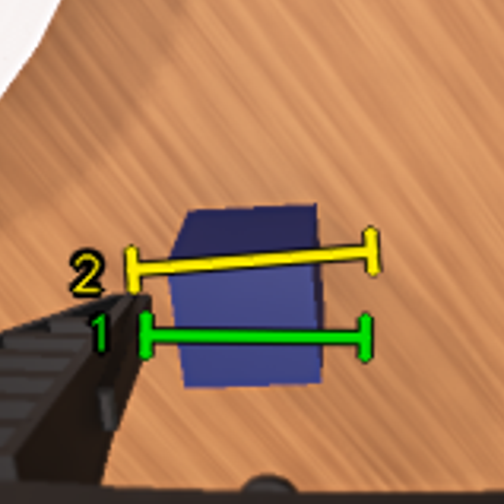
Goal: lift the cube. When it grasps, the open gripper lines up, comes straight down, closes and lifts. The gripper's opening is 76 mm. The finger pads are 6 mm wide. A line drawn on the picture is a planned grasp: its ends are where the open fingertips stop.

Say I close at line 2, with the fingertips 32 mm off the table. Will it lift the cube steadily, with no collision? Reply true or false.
true
